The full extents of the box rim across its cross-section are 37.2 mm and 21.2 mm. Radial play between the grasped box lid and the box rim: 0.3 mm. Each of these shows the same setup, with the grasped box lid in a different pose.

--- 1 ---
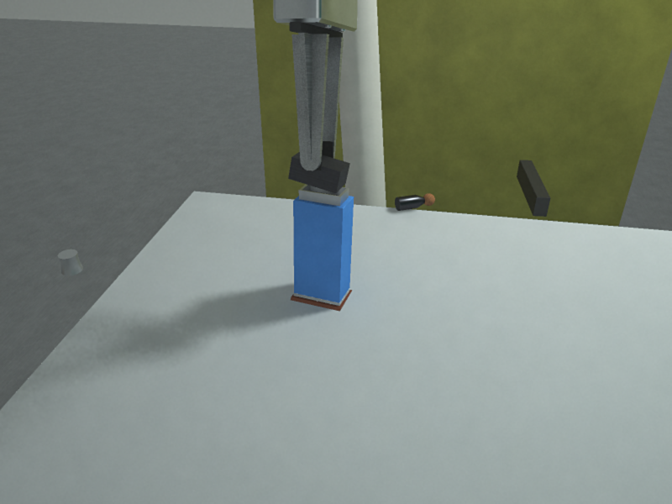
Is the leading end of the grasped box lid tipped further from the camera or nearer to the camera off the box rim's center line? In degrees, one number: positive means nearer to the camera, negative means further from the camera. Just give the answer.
-1

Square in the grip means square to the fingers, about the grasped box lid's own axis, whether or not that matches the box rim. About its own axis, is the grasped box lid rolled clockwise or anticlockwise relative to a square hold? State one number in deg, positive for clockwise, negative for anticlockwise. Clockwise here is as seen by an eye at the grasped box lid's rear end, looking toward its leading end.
-2
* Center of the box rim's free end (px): (324, 189)

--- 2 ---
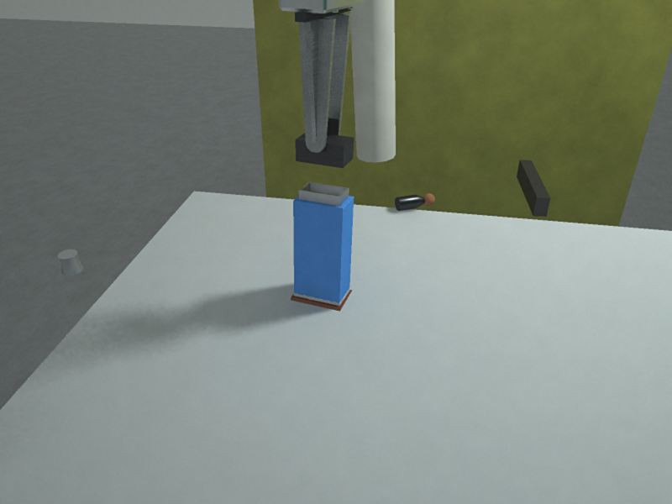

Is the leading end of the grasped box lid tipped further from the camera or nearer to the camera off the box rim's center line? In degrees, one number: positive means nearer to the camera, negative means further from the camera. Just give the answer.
0

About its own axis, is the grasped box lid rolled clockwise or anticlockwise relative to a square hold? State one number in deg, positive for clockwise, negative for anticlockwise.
0
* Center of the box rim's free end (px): (324, 189)

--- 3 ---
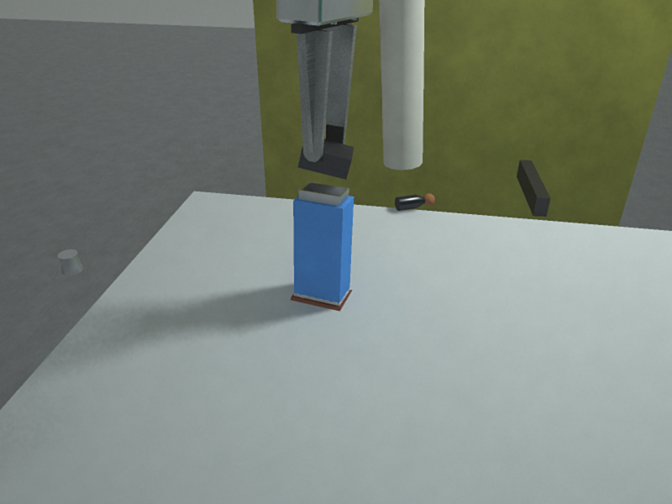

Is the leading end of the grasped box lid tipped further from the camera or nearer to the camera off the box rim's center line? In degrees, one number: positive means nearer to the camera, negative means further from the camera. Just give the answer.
-9

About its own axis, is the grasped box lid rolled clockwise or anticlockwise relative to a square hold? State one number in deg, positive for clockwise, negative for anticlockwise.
-22
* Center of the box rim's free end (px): (324, 189)

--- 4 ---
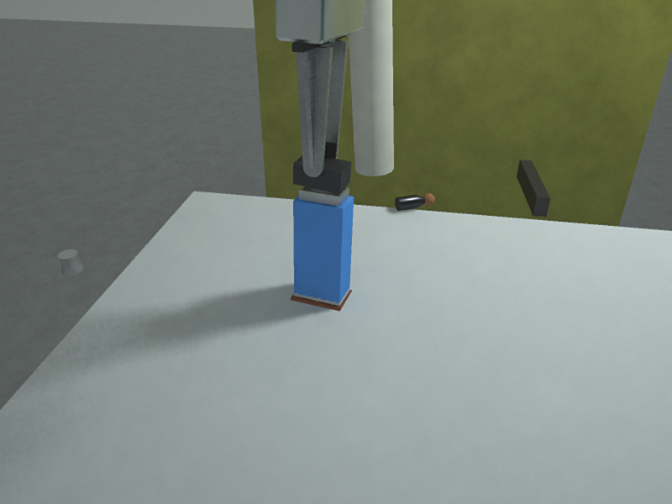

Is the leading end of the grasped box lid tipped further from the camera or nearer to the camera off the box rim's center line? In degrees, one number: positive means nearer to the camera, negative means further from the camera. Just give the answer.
-4

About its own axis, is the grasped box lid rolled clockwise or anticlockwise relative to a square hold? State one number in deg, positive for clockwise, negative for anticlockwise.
0
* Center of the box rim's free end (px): (324, 189)

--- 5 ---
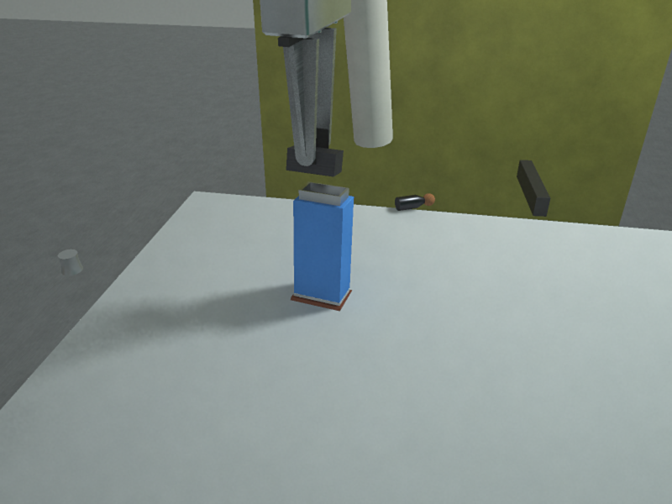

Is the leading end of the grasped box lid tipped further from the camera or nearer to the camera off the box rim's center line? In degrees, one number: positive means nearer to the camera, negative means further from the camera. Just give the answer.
10

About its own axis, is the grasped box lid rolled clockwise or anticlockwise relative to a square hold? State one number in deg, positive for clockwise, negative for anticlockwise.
-5
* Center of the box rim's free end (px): (324, 189)

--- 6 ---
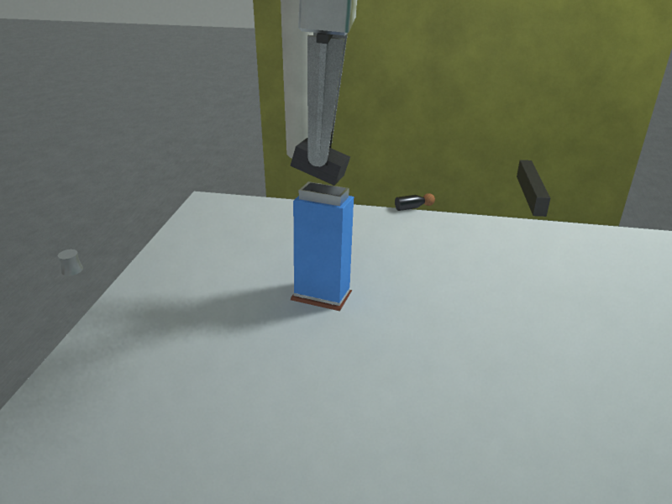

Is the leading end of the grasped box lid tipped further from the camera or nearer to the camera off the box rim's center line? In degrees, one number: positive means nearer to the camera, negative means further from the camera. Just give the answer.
-6

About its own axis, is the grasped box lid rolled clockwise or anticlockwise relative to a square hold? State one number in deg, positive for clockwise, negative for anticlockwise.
14
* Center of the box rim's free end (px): (324, 189)

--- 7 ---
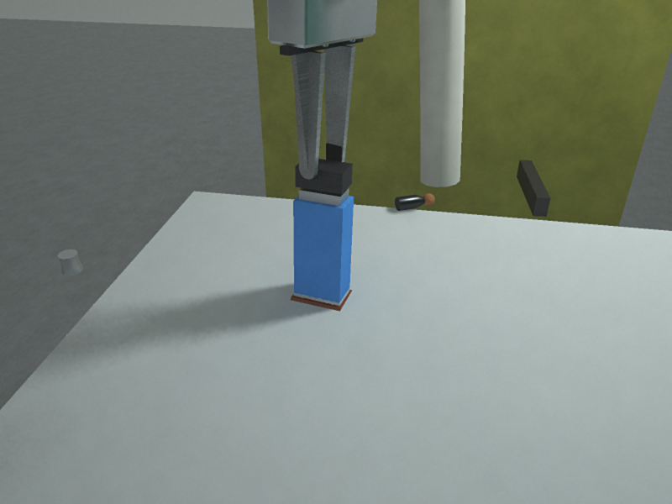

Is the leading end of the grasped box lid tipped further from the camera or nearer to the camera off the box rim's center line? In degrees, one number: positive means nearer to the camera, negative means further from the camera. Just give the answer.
0

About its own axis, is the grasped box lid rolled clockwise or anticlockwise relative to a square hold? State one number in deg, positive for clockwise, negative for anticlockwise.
-16
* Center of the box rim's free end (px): (324, 189)

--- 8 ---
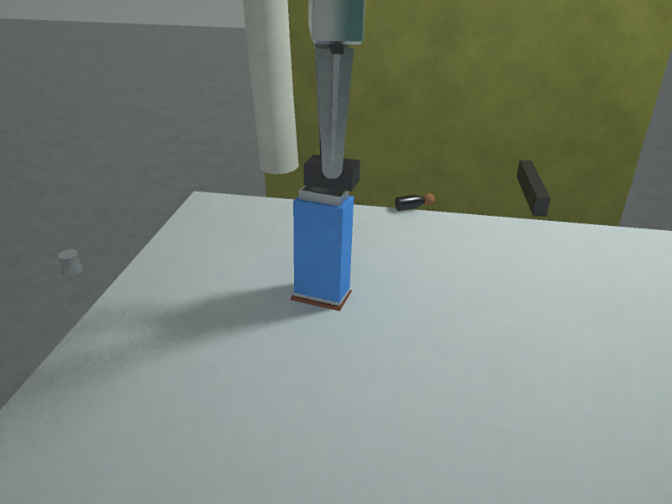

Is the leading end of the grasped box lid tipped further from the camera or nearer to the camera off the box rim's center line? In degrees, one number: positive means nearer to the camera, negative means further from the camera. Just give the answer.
0

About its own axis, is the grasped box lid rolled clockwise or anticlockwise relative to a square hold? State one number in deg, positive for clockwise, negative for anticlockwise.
20
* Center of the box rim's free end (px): (324, 189)
